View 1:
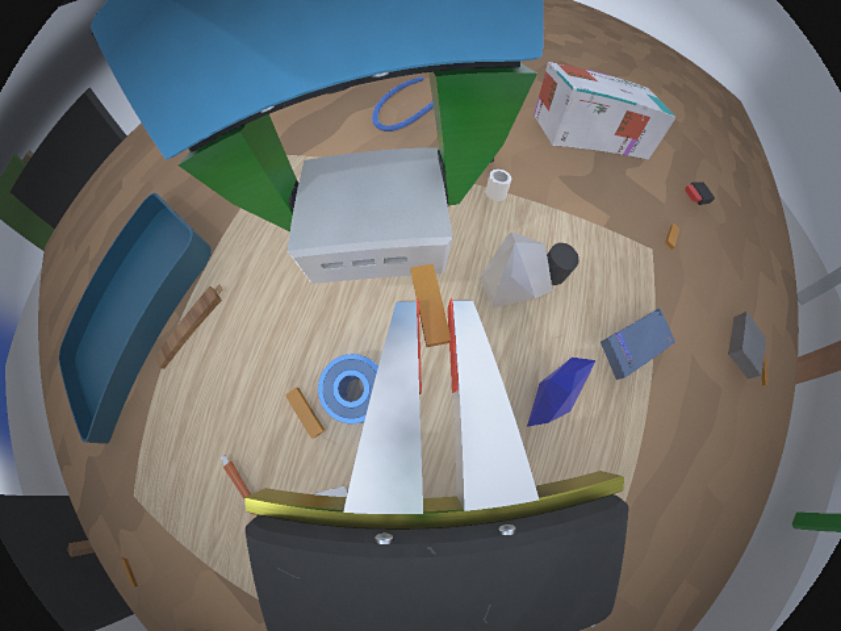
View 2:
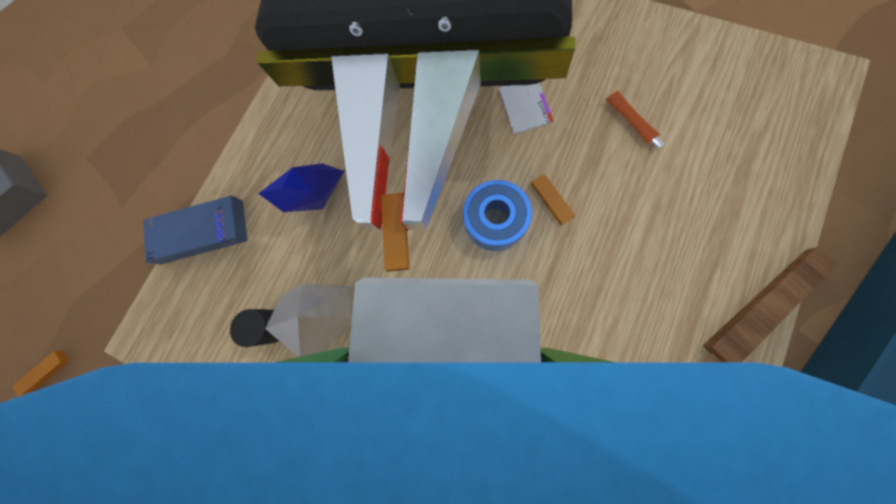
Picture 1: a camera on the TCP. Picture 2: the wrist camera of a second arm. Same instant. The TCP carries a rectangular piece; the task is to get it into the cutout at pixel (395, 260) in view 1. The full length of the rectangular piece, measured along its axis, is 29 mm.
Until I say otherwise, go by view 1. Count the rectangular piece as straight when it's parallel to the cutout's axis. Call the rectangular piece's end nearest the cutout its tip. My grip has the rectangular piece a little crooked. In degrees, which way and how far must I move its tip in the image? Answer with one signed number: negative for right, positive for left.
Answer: -7°

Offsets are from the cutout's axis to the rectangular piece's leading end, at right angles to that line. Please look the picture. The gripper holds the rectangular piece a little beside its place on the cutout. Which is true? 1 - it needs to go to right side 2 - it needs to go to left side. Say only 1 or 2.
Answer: 2
